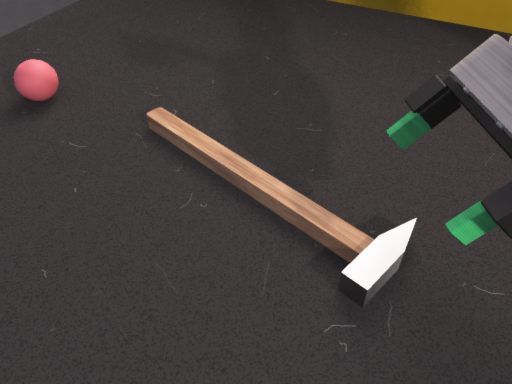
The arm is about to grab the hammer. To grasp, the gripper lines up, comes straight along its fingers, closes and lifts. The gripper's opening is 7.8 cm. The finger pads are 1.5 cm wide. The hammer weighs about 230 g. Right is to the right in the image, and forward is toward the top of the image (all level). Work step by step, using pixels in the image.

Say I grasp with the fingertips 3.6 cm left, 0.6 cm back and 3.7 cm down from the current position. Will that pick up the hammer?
Open fingertips: (335, 190) and (374, 280)
Their height above the table: 4.2 cm
Way in: clear.
Between the pads: nothing. They close 2.4 cm to the side of it.
Answer: No.
